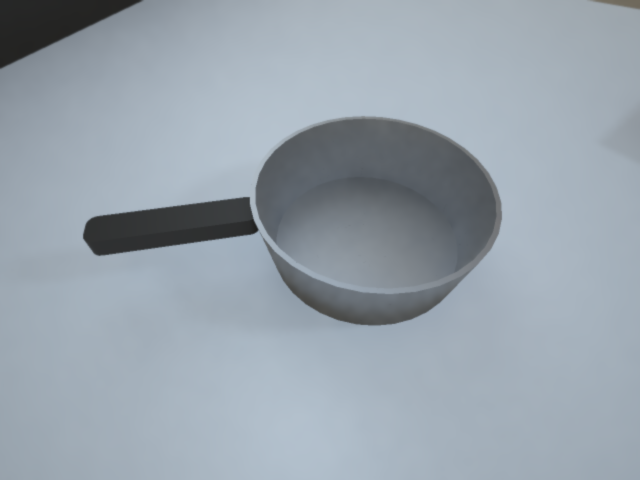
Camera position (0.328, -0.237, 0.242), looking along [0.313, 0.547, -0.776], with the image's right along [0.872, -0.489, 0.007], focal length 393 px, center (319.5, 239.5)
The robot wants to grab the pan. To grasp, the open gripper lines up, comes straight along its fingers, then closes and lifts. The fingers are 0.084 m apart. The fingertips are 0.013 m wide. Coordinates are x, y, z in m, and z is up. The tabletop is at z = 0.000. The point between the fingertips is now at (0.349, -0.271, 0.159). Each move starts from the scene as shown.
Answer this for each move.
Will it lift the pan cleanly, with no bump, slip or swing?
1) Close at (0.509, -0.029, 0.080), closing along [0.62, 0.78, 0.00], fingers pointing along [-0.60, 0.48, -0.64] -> No.
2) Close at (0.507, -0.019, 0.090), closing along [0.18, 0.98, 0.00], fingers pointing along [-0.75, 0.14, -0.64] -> No.
